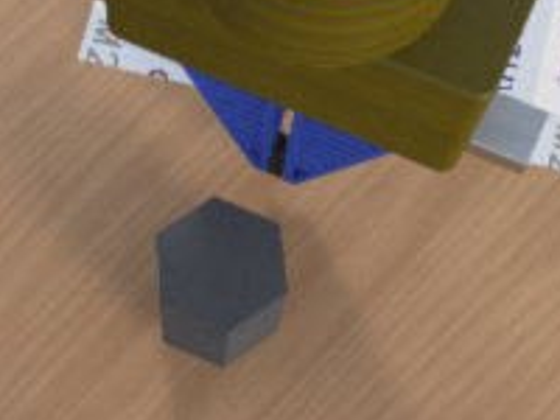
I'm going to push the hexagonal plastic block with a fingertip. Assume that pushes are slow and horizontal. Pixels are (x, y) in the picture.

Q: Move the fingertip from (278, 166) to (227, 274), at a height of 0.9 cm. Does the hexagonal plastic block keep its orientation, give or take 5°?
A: Yes.
